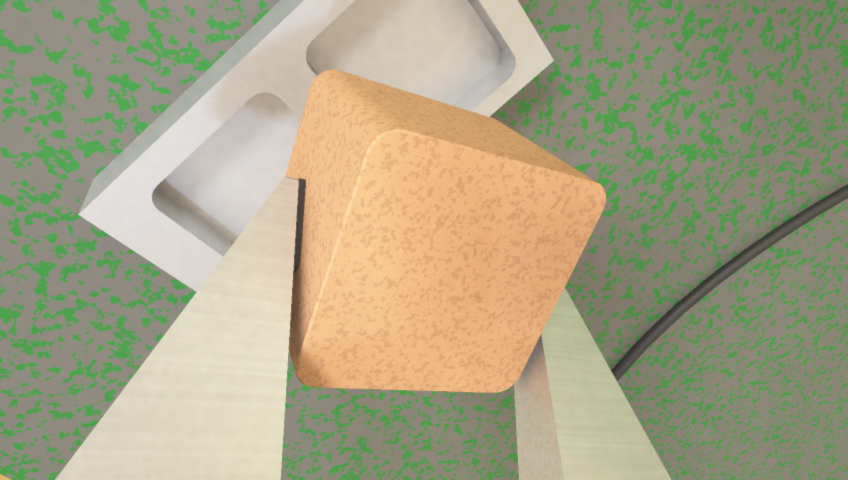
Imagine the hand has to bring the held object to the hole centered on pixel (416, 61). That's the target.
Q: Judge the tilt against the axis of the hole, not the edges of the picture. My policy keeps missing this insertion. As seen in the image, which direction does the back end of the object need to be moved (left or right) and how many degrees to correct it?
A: Left, 4.3 degrees

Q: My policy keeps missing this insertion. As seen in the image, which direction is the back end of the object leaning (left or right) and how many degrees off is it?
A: Right, 4.3 degrees

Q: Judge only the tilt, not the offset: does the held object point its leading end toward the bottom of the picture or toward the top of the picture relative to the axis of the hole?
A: down

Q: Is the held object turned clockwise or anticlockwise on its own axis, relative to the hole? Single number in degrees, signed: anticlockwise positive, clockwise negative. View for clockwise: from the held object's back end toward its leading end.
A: 30.1

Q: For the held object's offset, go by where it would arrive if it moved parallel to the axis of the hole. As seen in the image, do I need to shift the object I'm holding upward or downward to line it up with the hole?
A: upward

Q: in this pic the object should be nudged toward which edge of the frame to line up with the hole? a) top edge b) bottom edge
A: a
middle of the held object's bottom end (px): [386, 194]
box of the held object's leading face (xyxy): [258, 62, 508, 292]
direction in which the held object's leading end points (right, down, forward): [-0.36, -0.46, 0.81]
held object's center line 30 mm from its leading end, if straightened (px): [428, 270]
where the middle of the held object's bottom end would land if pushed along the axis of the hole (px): [346, 121]
